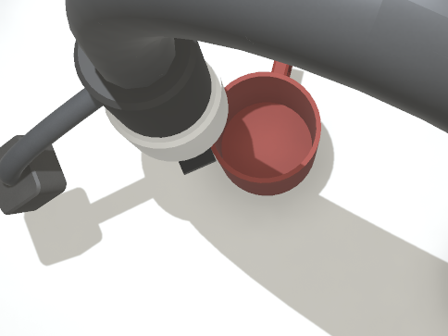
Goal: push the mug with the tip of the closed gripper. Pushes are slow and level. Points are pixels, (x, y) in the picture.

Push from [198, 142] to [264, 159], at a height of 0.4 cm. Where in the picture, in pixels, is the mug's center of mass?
[267, 132]

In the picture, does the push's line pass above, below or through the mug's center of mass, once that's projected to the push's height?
Below it

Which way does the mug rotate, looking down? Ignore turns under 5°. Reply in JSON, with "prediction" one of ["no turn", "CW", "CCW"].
{"prediction": "CCW"}
